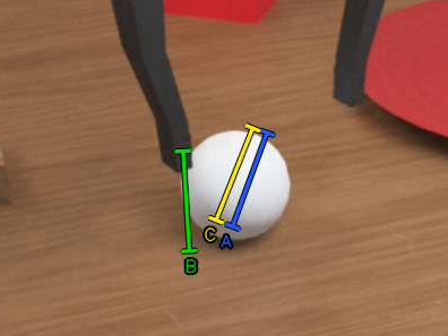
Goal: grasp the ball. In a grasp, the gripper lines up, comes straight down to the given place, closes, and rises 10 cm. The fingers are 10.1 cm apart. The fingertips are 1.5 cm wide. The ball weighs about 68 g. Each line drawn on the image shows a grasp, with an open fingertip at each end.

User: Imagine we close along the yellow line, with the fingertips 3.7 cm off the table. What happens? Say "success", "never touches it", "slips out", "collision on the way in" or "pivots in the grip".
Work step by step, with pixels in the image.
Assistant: Open fingertips: (216, 220) and (252, 128)
Way in: clear.
The fingers overlap it by 2.3 cm from their tips.
Width at the pads: 5.7 cm
Once gripped, the pads press on it about 10° from head-on.
Weight: about 68 g
Center of mass: (235, 185), 0.1 cm horizontally from the middle of where it's gripped
The pads can hold that.
Answer: success
